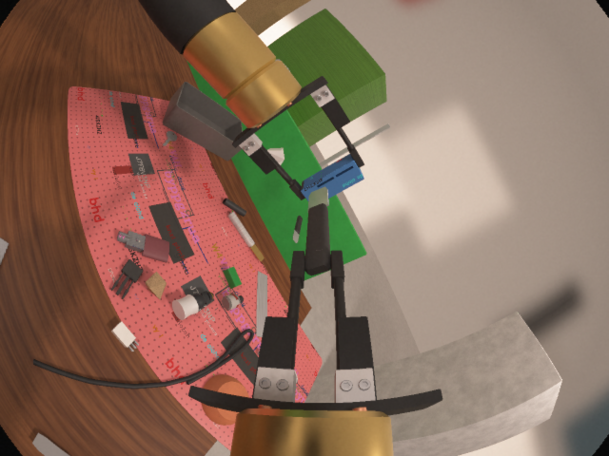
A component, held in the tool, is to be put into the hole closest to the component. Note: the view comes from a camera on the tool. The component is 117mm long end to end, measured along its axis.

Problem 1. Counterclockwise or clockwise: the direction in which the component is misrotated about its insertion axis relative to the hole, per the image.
clockwise
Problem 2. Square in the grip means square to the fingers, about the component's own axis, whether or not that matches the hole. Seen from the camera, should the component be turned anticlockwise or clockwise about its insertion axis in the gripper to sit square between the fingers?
Clockwise
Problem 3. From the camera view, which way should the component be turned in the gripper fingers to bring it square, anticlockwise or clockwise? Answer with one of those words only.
clockwise
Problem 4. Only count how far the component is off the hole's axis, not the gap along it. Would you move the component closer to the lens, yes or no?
Yes
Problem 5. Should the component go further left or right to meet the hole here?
right
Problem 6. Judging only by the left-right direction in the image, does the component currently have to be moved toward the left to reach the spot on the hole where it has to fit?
No
